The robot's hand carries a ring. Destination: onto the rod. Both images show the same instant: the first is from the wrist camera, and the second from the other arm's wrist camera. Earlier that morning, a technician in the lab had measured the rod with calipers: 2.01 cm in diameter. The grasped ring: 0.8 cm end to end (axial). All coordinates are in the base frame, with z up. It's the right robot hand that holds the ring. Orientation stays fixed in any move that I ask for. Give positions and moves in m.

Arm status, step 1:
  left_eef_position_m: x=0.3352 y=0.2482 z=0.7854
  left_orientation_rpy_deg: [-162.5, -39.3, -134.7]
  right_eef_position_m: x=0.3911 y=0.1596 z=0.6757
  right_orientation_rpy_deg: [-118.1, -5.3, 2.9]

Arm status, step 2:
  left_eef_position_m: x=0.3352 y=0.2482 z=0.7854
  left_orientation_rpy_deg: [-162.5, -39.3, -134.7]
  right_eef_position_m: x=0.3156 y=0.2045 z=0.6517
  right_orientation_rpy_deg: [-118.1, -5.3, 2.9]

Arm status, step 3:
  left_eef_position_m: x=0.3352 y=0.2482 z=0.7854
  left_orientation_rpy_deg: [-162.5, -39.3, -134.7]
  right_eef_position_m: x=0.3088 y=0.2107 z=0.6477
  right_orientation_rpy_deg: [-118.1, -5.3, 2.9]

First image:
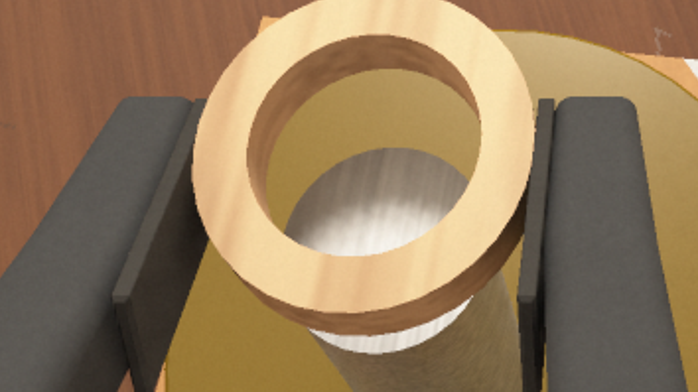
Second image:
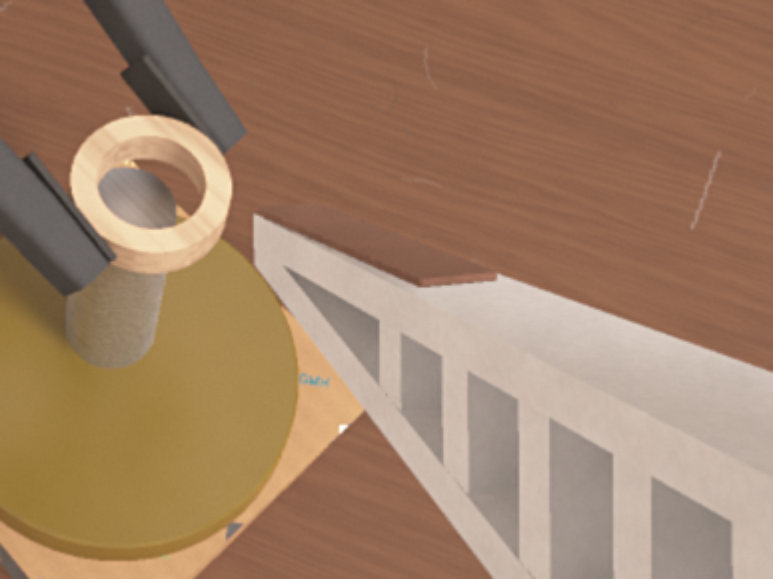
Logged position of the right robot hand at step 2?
x=0.3156 y=0.2045 z=0.6517
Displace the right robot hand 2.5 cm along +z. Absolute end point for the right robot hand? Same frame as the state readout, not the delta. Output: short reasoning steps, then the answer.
Now at x=0.3088 y=0.2107 z=0.6477
Move by x=0.0000 y=0.0000 z=0.0250
x: 0.3088 + 0.0000 = 0.3088
y: 0.2107 + 0.0000 = 0.2107
z: 0.6477 + 0.0250 = 0.6727
Answer: x=0.3088 y=0.2107 z=0.6727
